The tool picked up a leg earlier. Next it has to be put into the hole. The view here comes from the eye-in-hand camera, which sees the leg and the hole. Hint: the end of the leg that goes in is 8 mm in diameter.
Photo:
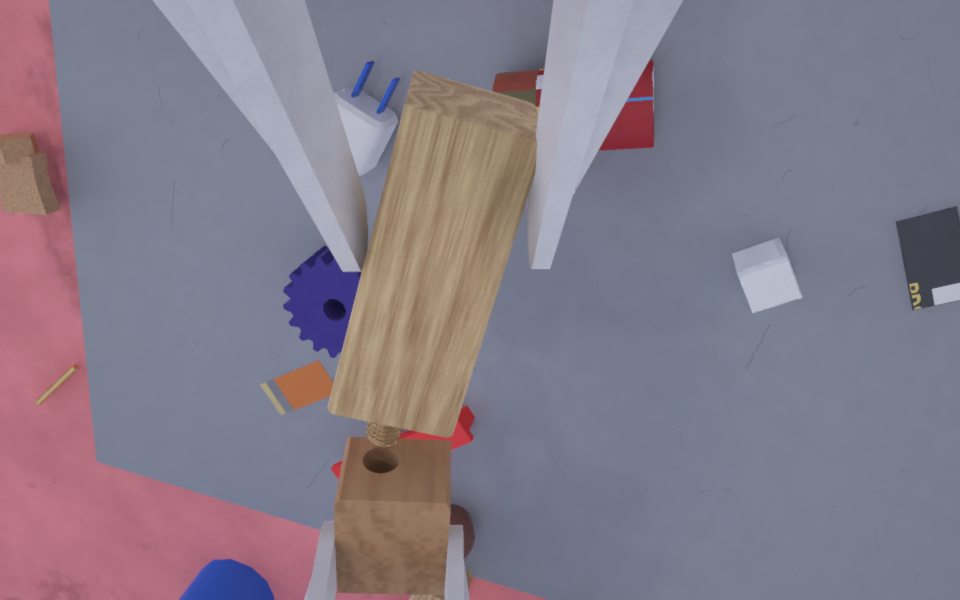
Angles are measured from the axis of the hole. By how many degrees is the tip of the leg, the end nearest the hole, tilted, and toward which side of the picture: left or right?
12° to the left
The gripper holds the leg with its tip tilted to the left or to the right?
The tip is tilted to the left.
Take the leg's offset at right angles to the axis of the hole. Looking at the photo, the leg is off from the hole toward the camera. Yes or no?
No
